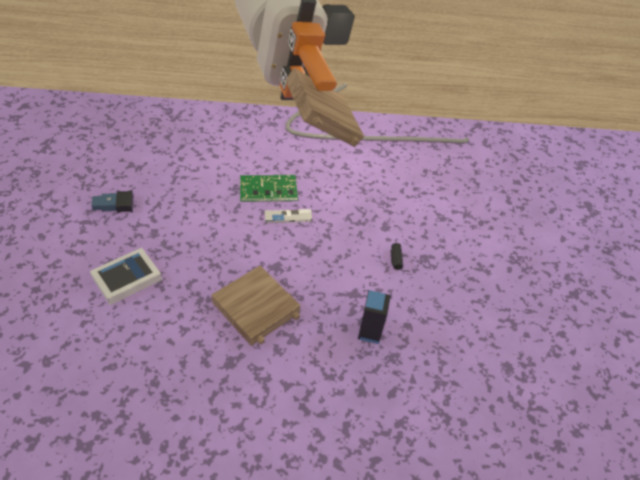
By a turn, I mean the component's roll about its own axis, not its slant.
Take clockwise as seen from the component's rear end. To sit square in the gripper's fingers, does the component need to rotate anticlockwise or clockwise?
clockwise
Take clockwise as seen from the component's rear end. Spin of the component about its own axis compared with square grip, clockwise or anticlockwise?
anticlockwise
